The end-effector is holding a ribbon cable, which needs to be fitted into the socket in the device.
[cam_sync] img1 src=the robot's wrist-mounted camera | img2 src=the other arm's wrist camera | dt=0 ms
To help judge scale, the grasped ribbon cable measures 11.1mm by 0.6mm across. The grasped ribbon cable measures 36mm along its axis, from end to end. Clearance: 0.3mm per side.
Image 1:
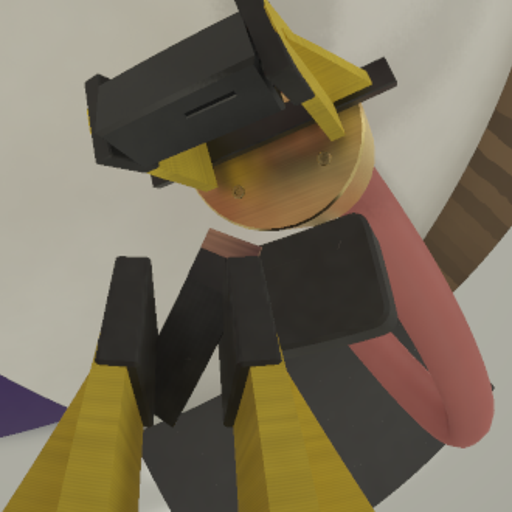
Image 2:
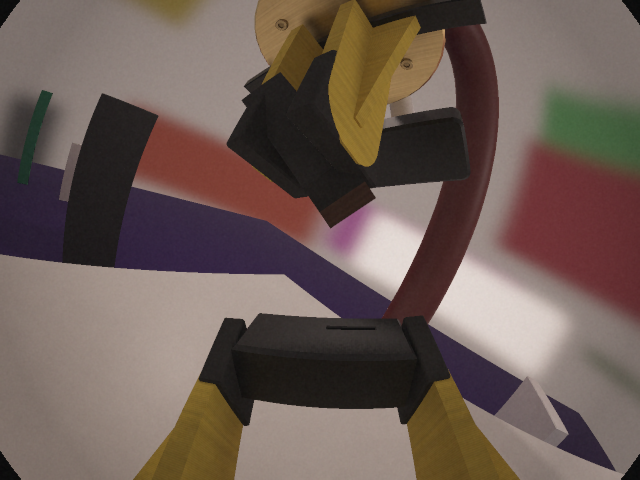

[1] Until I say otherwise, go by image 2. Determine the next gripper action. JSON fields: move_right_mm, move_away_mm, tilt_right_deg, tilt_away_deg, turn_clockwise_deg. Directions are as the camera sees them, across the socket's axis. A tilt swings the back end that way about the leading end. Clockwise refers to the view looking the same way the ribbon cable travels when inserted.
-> {"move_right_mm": 0.6, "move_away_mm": 4.2, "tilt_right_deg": 35, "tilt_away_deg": 1, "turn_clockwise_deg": -2}
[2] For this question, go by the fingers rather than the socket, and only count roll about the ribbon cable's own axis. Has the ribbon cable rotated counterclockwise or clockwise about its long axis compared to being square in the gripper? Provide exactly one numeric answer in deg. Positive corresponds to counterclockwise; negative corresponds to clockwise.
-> 32
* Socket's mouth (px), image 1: (209, 105)
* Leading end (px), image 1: (235, 237)
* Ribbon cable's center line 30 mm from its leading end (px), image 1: (164, 384)
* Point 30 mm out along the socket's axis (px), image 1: (231, 241)
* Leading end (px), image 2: (353, 213)
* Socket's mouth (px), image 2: (351, 328)
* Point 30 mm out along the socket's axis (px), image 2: (356, 202)
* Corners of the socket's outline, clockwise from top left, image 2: (327, 326), (374, 327), (375, 329), (327, 328)
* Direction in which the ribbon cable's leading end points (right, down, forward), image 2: [0.56, 0.83, 0.05]
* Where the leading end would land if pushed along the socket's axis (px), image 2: (348, 336)
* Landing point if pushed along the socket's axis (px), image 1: (214, 117)
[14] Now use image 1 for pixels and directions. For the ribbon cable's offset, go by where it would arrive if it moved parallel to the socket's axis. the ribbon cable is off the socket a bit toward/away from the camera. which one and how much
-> away, 4.2 mm
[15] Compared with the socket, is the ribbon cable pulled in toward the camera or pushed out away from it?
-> Pushed out
